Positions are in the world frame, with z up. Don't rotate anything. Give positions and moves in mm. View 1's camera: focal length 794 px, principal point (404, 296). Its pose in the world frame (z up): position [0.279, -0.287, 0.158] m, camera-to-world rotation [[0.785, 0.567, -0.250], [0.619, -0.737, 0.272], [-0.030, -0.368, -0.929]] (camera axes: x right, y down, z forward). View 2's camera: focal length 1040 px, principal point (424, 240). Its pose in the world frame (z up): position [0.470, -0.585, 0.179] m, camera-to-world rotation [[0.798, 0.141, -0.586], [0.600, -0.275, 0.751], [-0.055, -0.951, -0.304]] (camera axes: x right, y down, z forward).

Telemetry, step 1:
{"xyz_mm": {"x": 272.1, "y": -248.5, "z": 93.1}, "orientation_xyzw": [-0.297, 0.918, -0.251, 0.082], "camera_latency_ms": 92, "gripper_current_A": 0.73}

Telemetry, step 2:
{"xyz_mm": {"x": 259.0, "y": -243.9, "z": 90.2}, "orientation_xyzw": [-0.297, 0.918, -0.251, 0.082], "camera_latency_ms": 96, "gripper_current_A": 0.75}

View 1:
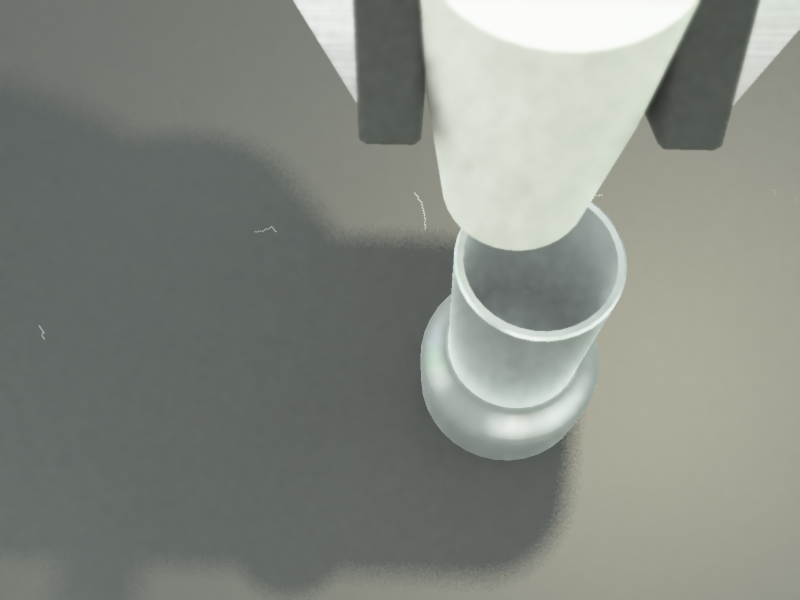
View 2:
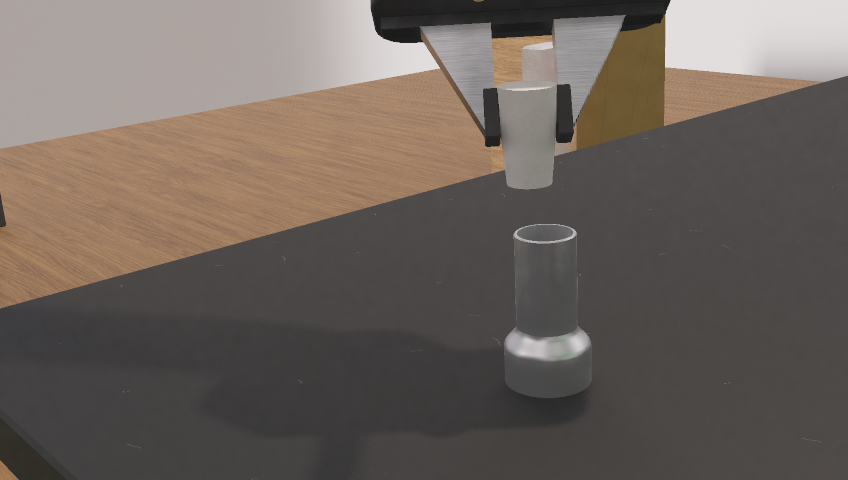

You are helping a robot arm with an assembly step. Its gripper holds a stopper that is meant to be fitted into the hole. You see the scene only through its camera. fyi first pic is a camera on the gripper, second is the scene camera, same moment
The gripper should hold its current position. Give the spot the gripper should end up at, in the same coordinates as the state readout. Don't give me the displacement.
{"x": 259.0, "y": -243.9, "z": 90.2}
